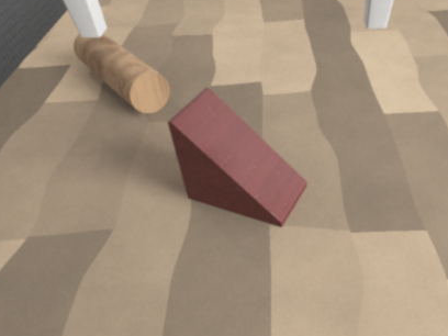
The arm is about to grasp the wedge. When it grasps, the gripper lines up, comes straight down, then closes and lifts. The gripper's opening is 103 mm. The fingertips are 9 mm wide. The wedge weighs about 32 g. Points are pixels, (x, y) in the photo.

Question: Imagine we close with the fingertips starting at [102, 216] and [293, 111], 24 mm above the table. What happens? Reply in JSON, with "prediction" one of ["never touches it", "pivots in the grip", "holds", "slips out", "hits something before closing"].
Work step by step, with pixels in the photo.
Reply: Way in: clear.
The fingers overlap it by 17 mm from their tips.
Width at the pads: 34 mm
Once gripped, the pads press on it about 20° from head-on.
Weight: about 32 g
Center of mass: [231, 164], 4 mm horizontally from the middle of where it's gripped
The pads can hold that.
Answer: {"prediction": "holds"}
